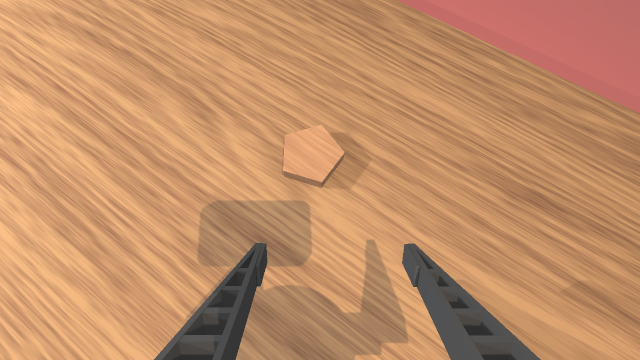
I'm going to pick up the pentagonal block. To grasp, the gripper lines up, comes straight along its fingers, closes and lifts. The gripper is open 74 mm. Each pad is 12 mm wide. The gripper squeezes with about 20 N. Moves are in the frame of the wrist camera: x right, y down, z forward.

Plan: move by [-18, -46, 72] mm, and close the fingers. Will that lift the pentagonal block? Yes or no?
No
